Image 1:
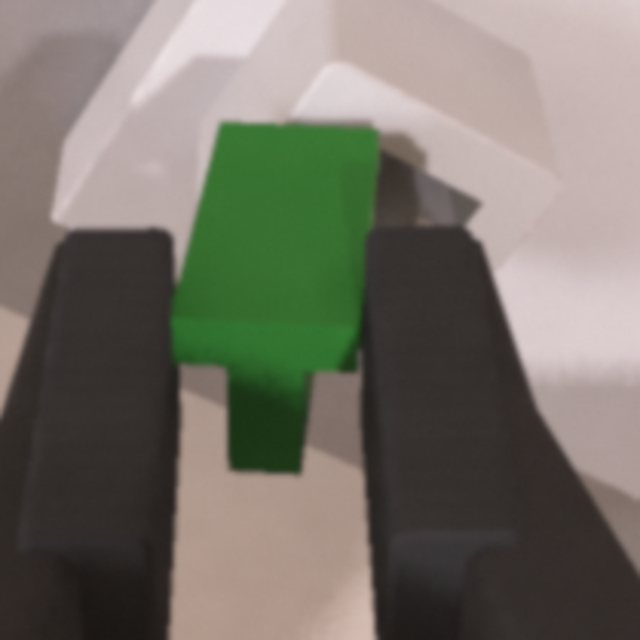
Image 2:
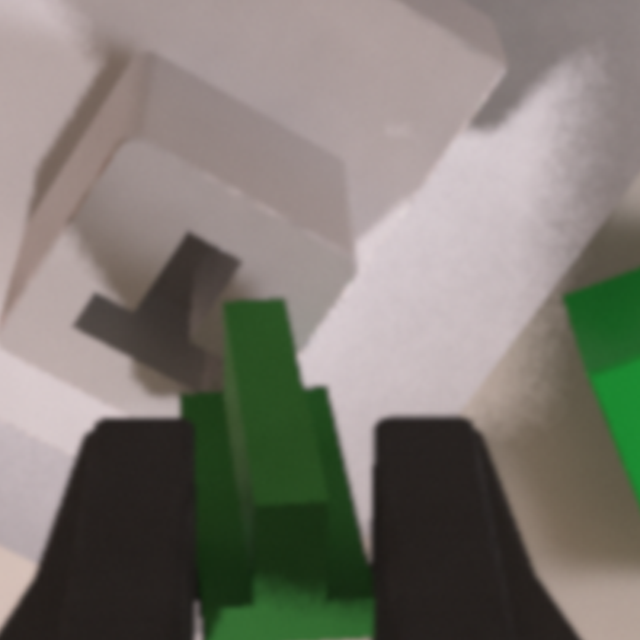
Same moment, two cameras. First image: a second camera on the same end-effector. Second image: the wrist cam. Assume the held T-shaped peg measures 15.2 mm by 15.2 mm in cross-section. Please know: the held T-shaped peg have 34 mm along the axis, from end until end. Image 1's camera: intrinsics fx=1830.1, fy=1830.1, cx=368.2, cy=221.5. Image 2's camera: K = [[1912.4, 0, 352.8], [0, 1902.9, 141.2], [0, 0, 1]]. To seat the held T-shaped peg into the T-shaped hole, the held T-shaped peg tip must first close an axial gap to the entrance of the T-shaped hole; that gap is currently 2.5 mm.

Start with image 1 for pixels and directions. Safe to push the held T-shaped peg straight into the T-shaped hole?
No. Swing the held T-shaped peg's back end 5.5° to the right and 4.0° away from the viewer, pivoting on its tip. Turn it 31.5° clockwise, as seen from its back end. Shift the held T-shaped peg 7.5 mm to the right and 6.0 mm away from the viewer. Then push it straight in.
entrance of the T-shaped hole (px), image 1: [376, 224]
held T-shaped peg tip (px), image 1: [298, 193]
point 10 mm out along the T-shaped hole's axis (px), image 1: [382, 283]
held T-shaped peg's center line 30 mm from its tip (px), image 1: [268, 373]
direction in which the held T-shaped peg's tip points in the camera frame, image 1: [0.05, -0.51, 0.86]
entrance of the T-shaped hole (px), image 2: [176, 304]
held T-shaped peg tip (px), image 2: [253, 363]
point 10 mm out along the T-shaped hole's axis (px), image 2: [171, 352]
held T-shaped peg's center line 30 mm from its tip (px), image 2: [285, 547]
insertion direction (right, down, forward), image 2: [-0.04, -0.38, 0.92]
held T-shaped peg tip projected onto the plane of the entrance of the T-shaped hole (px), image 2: [254, 351]
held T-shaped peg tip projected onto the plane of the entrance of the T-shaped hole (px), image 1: [298, 179]
